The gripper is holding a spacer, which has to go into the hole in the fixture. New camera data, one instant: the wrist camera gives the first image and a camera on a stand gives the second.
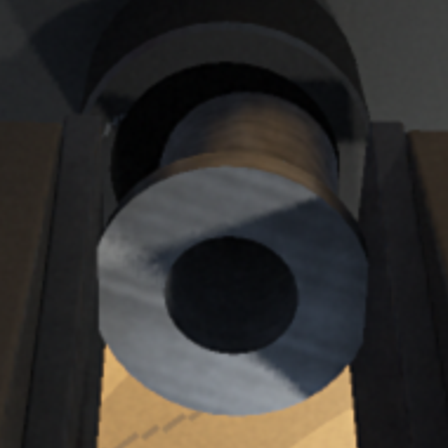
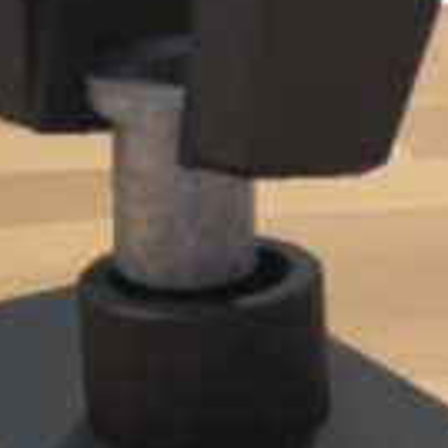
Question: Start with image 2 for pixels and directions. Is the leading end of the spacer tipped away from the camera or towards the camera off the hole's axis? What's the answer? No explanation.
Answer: Away
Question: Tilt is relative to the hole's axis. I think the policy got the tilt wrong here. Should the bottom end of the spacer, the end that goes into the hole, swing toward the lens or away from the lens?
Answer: toward
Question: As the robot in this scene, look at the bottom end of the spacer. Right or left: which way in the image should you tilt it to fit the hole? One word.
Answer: right
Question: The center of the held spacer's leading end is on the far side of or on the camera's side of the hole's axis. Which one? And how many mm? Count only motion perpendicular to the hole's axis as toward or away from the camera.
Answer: Far side, 1.2 mm
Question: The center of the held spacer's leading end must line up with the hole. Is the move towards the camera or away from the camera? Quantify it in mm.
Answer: Towards, 1.2 mm
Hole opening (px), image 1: (225, 170)
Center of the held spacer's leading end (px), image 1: (249, 175)
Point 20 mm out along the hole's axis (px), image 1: (229, 325)
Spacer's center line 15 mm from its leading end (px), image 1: (233, 284)
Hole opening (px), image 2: (198, 271)
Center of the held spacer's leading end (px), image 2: (184, 260)
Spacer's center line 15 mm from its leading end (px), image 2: (183, 87)
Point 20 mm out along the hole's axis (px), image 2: (183, 34)
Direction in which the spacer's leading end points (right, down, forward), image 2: [0.07, 0.92, 0.38]
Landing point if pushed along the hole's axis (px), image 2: (185, 267)
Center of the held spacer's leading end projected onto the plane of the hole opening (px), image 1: (249, 171)
